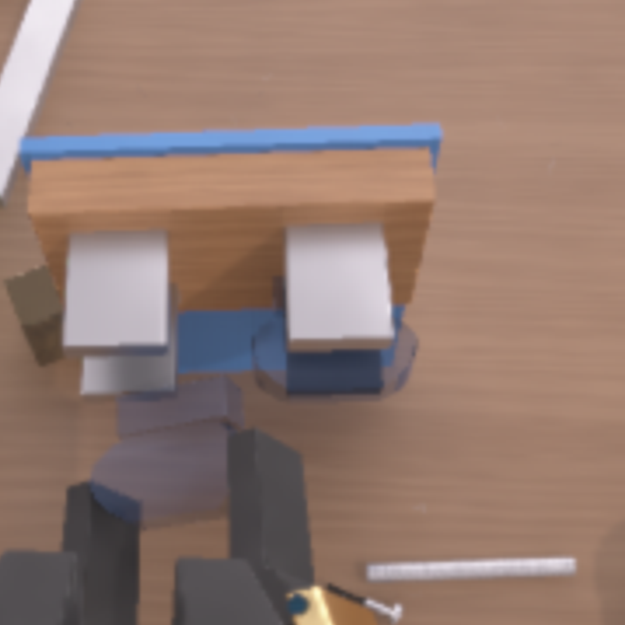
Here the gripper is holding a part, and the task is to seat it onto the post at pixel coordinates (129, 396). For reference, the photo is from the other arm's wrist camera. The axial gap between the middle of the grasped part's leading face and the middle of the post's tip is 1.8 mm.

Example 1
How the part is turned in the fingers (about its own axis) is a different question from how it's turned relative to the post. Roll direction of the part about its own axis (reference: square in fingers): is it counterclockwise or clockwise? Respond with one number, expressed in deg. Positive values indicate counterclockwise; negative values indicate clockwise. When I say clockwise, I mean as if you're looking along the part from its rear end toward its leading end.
-11
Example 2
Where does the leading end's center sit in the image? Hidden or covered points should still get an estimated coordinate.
(180, 393)
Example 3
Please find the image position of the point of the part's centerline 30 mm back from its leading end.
(179, 503)
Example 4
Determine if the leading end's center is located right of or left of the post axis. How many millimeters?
right, 13.2 mm
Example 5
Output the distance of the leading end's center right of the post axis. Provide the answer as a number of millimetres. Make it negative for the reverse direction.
13.2
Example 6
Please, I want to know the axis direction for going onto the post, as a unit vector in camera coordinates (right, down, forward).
[-0.02, -0.91, 0.41]
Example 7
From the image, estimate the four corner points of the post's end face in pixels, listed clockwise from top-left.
(80, 393), (176, 390), (178, 400), (84, 403)
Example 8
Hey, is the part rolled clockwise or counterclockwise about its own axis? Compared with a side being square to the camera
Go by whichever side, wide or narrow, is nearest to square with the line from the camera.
counterclockwise
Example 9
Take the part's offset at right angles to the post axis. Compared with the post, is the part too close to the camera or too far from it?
Too close
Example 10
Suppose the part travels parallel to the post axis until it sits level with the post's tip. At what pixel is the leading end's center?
(180, 387)
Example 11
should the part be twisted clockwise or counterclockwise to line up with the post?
clockwise
